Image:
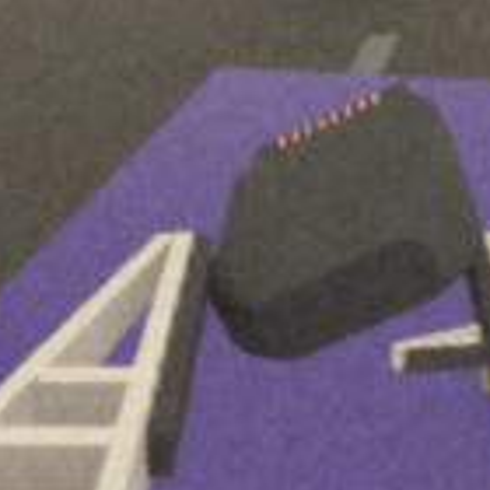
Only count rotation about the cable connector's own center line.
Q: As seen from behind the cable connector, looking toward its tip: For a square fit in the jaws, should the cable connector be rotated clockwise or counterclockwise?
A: Clockwise
